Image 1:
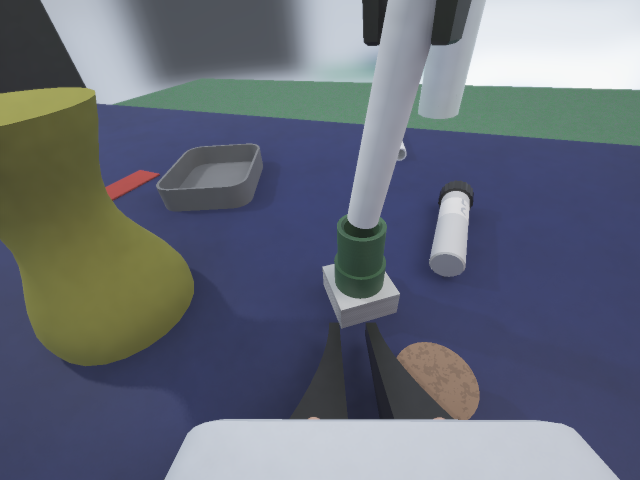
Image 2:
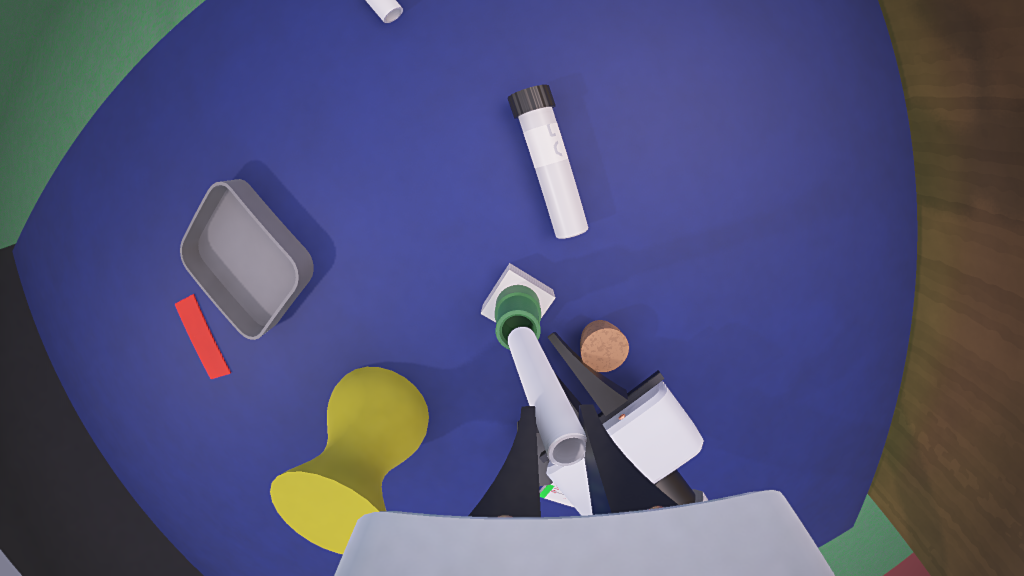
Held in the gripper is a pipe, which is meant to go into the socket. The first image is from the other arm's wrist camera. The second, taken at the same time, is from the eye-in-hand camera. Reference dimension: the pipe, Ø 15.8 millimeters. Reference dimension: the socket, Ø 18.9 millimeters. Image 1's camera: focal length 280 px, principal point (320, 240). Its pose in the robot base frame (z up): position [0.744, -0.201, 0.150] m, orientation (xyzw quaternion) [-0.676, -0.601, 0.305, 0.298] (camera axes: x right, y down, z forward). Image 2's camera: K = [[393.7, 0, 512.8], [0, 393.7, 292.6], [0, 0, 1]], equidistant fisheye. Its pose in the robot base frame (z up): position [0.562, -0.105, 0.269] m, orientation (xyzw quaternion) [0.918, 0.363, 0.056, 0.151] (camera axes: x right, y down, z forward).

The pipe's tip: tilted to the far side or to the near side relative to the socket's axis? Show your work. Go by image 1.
If it were straight, the pipe would be seen about 55° from end-on
It's seen about 50° from end-on
Its back end leans 55 - 50 = 5° to the near side, so its tip points to the far side
Answer: Far side
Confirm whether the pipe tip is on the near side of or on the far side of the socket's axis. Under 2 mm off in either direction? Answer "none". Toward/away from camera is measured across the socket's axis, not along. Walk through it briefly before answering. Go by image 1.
Image 1: tip at (362, 218), socket at (361, 224)
Image 2: tip at (521, 339), socket at (518, 331)
Let g be the gap along the axis, d the offset away from image 1's camera, and s the offset to the right in image 1
s ≈ 0.4 mm
In image 1 it looks 3.4 mm out along the axis: 0.8 g + 0.6 d = 3.4
In image 2 it looks 4.8 mm out along the axis: 0.41 g - 0.77 d - 0.49 s = 4.8
Solving: g = 6.5 mm, d = -3.0 mm
Answer: Near side
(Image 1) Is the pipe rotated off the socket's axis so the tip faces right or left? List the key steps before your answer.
Tip at (362, 218)
50 mm back along its center line: (386, 118)
If it were straight, that would be at (368, 114)
The difference has a component of 18.7 px right
At about 2.64 px/mm, that's 18.7 / 2.64 = 7.1 mm
Its back end leans asin(7.1 / 50) = 8° that way, so its tip points left
Answer: Left
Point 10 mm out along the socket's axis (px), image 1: (362, 209)
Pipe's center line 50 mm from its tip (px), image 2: (541, 385)
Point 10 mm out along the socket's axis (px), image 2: (518, 338)
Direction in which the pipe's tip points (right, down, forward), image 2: [-0.16, -0.31, 0.94]
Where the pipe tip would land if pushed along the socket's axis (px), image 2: (521, 335)
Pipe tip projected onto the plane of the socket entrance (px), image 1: (362, 228)
